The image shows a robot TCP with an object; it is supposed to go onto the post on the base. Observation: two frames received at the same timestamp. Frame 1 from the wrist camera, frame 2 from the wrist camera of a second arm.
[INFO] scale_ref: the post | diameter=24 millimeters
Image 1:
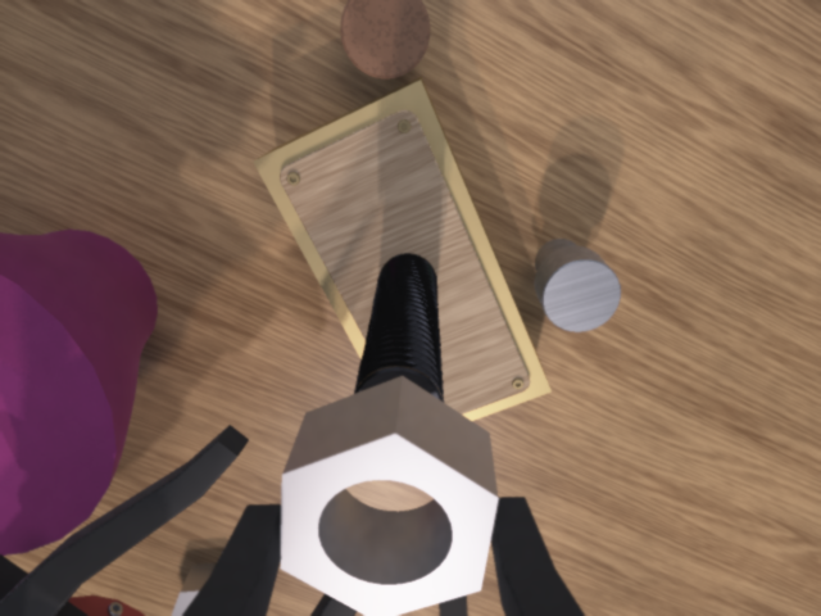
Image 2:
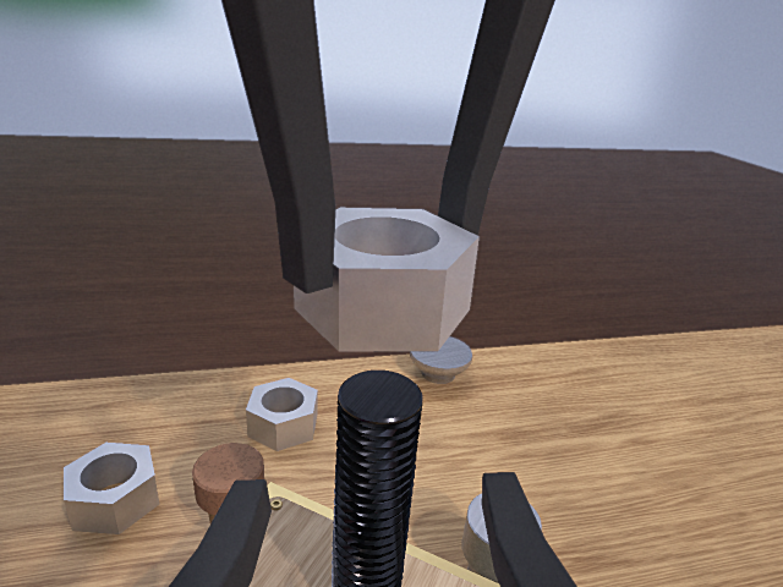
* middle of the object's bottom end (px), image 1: x=393, y=465
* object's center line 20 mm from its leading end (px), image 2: x=386, y=236
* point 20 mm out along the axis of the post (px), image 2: x=385, y=329
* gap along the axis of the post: 25 mm
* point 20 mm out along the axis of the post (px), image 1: x=394, y=456
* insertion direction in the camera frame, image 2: [-0.07, 0.89, 0.45]
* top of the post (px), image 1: x=397, y=408
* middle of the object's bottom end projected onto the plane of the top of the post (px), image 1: x=398, y=403
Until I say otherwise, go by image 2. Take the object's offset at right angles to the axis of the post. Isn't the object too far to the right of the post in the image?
No
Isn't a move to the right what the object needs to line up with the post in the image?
Yes
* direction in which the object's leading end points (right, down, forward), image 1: [0.05, -0.38, 0.92]
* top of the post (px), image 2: x=380, y=392
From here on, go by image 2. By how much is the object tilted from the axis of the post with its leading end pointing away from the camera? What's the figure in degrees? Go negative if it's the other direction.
1
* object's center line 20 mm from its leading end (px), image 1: x=385, y=533
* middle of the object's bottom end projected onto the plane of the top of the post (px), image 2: x=377, y=390
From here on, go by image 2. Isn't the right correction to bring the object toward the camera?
Yes
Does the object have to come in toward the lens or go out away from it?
in
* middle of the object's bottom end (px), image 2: x=383, y=310
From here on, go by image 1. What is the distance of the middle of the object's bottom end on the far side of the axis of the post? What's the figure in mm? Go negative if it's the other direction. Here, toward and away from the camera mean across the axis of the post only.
-1
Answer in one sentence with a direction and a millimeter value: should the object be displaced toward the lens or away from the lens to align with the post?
It should be displaced 1 mm away from the lens.
